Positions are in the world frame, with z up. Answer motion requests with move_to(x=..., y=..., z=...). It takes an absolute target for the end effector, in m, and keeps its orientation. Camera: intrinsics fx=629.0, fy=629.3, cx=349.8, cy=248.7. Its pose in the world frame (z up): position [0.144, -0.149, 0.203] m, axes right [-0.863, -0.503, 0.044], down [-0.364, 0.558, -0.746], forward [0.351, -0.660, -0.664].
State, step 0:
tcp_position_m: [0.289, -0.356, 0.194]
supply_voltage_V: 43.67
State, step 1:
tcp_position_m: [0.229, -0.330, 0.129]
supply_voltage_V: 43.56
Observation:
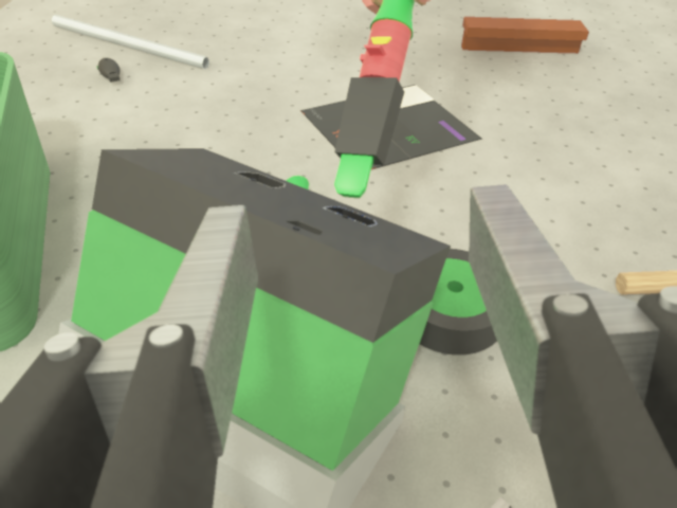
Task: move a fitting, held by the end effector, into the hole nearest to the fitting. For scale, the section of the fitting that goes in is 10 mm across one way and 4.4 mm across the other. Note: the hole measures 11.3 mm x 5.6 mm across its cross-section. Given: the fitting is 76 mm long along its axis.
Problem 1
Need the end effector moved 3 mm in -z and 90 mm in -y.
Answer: move_to(x=0.229, y=-0.420, z=0.126)
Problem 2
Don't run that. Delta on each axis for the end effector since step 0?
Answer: [-0.060, 0.026, -0.065]
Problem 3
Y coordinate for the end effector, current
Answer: -0.330 m
